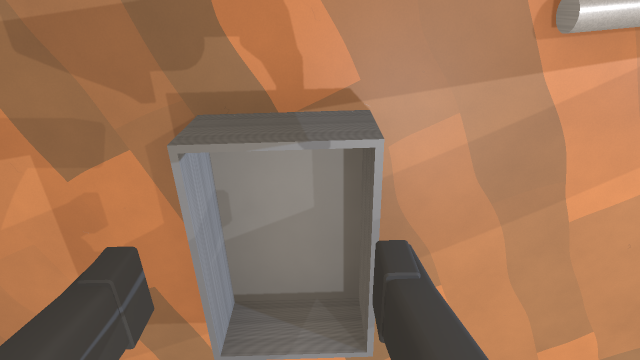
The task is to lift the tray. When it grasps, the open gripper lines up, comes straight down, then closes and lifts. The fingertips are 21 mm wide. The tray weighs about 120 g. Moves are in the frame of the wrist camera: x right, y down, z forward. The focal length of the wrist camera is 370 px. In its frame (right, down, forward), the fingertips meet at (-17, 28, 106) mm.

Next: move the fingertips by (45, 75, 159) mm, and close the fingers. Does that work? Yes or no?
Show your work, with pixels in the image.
Open fingertips: (313, 324) and (404, 322)
Their height above the table: 16 mm
Way in: a finger hits the tray at (300, 353).
Answer: No

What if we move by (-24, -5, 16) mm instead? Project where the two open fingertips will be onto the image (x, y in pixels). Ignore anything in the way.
(96, 250) and (293, 245)

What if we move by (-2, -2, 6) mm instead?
(150, 266) and (364, 261)

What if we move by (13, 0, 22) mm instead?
(215, 262) and (403, 257)

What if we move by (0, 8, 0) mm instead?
(147, 308) and (373, 303)

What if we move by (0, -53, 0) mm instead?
(147, 96) and (373, 91)
